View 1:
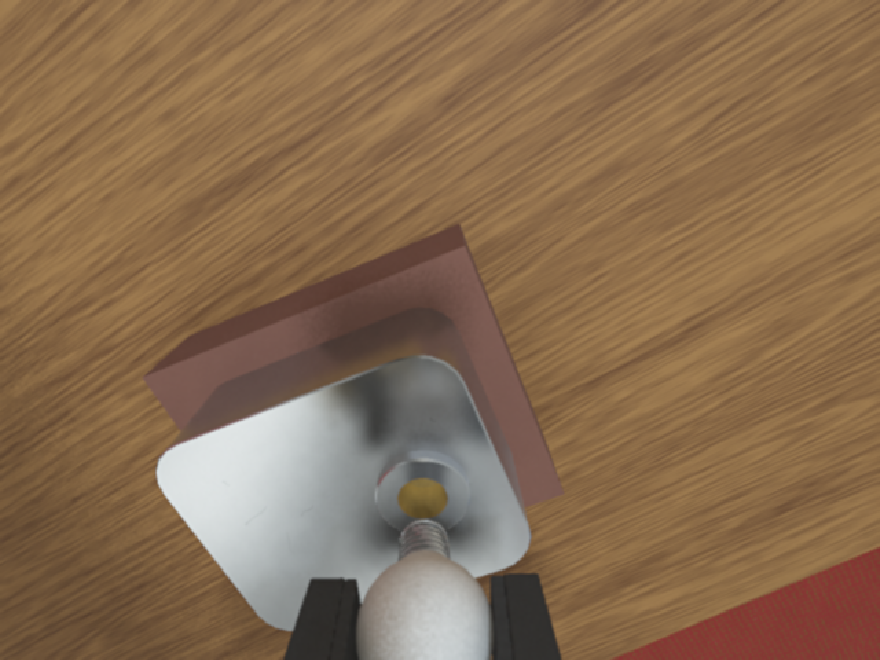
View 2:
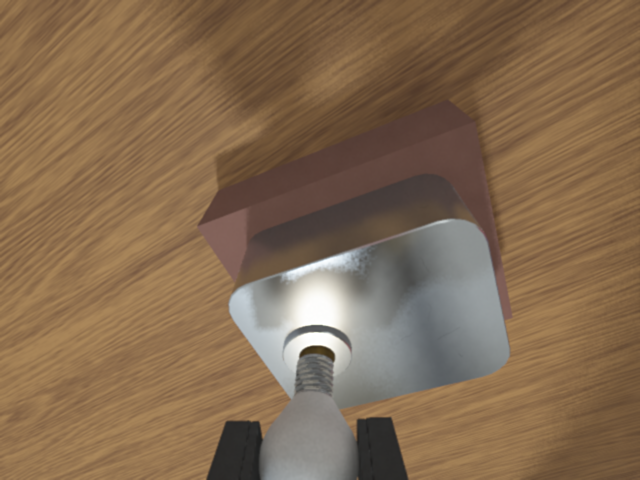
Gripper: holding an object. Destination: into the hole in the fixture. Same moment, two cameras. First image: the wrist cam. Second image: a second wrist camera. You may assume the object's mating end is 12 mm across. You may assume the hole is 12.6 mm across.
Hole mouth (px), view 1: (422, 499)
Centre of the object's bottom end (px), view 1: (423, 540)
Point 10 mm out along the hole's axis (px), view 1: (421, 528)
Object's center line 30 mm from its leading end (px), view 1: (425, 641)
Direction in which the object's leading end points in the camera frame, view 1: [-0.04, -0.22, 0.97]
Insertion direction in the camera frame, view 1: [-0.01, -0.38, 0.92]
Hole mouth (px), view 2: (317, 357)
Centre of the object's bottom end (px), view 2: (315, 363)
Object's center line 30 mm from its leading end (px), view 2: (308, 470)
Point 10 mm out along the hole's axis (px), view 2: (316, 382)
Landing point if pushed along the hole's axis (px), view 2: (316, 345)
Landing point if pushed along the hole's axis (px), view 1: (424, 517)
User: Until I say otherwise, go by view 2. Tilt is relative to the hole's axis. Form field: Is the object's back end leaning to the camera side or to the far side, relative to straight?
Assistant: The back end leans 10° to the far side.
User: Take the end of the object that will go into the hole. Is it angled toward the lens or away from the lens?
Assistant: Toward the lens
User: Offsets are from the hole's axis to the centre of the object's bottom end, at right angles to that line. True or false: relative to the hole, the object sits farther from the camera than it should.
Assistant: False
